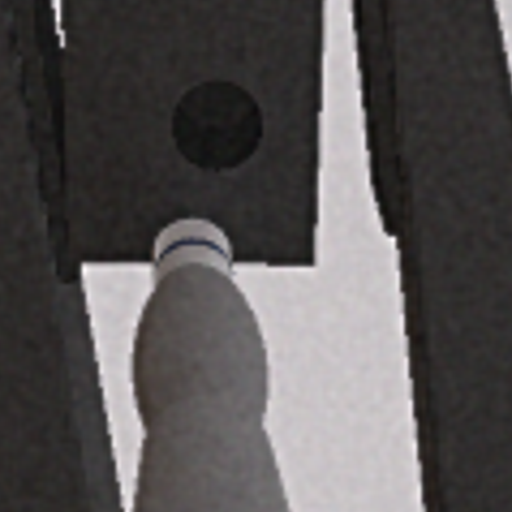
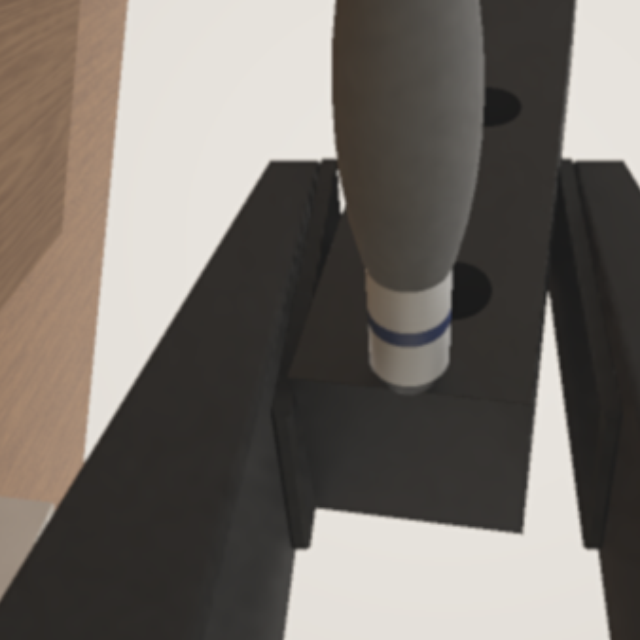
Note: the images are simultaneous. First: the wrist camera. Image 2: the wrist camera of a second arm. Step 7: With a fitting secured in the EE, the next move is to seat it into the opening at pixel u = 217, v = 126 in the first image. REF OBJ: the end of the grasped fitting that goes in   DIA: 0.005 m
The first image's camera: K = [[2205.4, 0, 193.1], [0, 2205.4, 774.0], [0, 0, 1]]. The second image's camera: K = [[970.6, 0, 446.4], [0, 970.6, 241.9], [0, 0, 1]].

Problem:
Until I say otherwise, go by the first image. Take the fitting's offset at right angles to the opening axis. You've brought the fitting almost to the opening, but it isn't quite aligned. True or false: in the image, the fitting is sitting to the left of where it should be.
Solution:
True
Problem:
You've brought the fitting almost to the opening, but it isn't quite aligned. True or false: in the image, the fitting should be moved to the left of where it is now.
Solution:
False
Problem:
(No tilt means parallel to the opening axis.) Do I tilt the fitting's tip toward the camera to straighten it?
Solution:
Yes.
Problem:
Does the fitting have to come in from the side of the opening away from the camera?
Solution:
Yes
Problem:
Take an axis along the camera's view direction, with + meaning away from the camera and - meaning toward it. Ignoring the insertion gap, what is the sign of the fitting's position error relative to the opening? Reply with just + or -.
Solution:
+
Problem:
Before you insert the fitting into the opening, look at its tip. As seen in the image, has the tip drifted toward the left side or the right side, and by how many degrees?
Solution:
The left side, 2 degrees
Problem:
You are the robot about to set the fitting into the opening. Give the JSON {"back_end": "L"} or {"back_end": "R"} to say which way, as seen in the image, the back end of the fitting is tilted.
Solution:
{"back_end": "R"}
